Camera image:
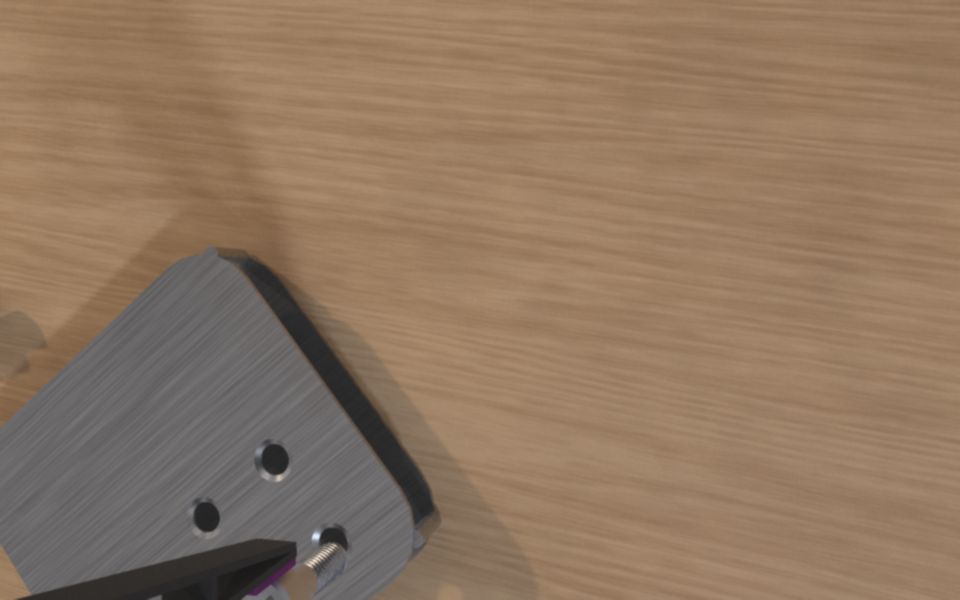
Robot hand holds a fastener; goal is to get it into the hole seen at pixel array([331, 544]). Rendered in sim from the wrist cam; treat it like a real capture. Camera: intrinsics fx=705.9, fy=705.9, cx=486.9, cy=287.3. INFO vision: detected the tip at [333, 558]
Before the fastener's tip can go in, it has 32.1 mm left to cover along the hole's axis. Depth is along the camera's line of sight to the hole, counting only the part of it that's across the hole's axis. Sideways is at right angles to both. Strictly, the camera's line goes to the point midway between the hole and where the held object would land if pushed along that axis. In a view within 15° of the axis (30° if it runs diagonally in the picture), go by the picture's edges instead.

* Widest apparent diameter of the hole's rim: 33 px
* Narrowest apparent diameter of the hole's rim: 29 px
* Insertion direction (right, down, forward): [0.24, 0.00, 0.97]
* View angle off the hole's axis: 32°
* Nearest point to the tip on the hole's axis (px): [270, 592]
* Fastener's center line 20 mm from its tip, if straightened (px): [288, 595]
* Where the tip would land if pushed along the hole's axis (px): [385, 515]
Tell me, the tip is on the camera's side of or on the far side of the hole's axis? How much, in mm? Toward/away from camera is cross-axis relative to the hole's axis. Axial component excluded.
Camera's side, 19 mm
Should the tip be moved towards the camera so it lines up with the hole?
No
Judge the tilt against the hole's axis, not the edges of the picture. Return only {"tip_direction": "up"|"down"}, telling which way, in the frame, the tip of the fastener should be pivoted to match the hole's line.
{"tip_direction": "up"}
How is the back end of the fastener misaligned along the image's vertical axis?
Tilted up
